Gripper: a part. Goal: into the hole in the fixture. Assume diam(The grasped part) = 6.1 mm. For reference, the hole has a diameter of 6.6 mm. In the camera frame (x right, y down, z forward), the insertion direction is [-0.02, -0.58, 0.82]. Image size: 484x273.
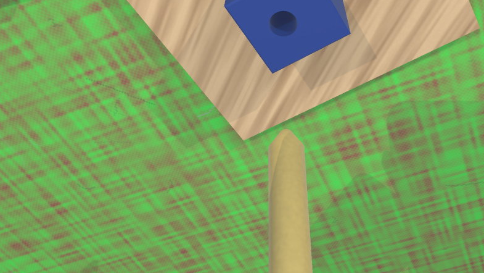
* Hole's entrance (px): (283, 23)
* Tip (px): (285, 132)
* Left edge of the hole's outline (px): (269, 23)
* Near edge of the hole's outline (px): (283, 10)
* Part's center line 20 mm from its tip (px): (289, 237)
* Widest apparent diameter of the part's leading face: 11 px
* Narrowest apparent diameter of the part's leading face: 7 px
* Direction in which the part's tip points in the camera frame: [-0.04, -0.71, 0.70]
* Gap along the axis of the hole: 40 mm
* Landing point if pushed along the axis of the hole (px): (284, 26)
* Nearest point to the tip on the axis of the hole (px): (284, 129)

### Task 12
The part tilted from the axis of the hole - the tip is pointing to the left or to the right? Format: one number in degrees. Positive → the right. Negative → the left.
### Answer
-1

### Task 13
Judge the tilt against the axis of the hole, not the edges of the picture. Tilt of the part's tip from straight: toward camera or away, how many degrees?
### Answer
Toward, 10°

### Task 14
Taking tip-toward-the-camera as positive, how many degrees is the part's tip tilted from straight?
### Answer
10 degrees

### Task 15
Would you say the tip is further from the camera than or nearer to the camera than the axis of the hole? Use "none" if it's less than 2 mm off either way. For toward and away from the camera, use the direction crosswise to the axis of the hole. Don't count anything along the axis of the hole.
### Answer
none
